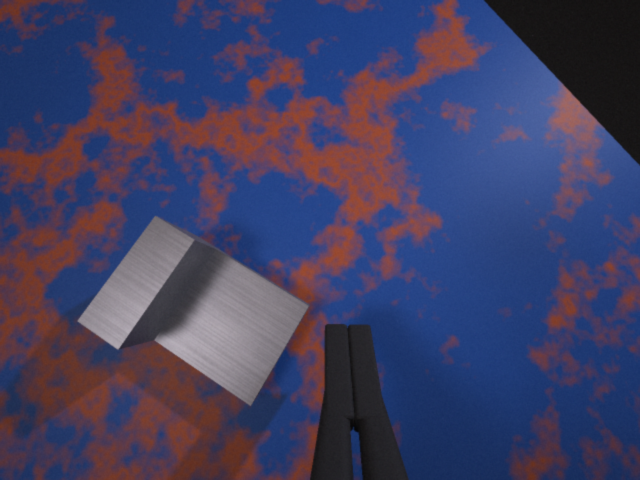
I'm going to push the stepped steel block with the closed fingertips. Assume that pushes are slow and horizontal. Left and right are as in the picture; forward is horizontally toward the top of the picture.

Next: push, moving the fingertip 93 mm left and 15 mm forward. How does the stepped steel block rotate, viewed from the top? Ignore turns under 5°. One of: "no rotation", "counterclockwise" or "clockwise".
no rotation
